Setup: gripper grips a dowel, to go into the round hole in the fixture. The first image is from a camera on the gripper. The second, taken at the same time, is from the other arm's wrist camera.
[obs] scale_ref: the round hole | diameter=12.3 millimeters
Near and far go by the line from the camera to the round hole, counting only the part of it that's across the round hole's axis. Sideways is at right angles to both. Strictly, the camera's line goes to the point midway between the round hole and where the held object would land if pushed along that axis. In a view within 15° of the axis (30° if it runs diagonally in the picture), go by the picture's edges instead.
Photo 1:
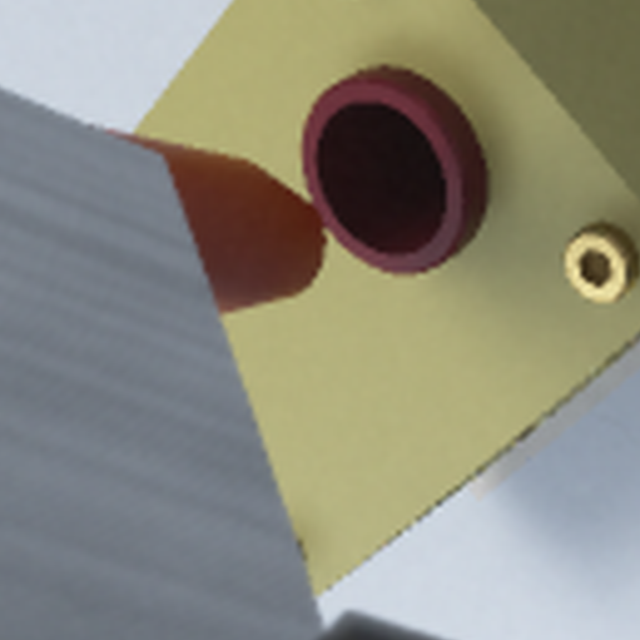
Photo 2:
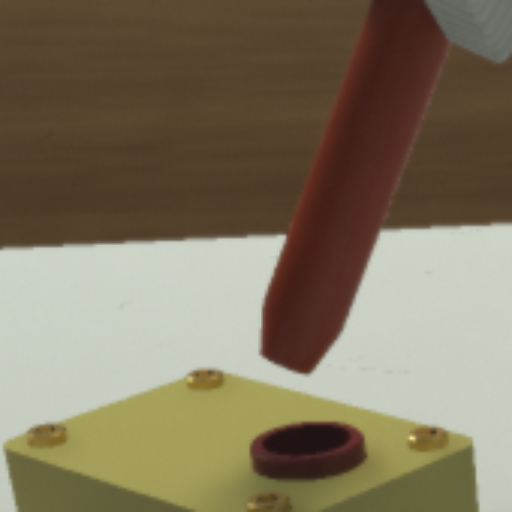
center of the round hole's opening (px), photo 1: (380, 178)
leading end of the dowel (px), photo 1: (288, 247)
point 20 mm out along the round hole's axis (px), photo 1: (211, 275)
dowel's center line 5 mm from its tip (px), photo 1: (241, 238)
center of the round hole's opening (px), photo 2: (306, 439)
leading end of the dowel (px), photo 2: (285, 363)
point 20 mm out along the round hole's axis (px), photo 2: (288, 295)
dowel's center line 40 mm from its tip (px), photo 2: (393, 72)
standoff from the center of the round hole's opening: 10.7 mm
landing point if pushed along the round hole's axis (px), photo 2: (295, 439)
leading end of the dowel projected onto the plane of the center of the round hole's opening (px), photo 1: (375, 196)
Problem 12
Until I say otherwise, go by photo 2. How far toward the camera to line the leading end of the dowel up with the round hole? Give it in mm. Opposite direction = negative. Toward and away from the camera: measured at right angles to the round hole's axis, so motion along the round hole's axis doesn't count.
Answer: 0.7
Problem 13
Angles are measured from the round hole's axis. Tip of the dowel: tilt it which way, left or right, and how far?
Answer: 27° to the right
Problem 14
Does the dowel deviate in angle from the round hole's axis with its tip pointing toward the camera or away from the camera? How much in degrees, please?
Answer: toward, 5°
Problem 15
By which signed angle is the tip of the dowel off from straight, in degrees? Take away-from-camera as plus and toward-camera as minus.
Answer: -5°
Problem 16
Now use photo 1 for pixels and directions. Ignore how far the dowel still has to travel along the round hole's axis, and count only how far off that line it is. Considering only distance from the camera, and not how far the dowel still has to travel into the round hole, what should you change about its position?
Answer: Move it closer to the camera
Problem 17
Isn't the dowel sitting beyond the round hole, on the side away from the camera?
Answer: Yes
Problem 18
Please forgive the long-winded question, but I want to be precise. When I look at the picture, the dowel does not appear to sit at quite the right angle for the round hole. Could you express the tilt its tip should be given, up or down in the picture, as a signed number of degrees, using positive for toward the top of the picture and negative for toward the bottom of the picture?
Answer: +27°
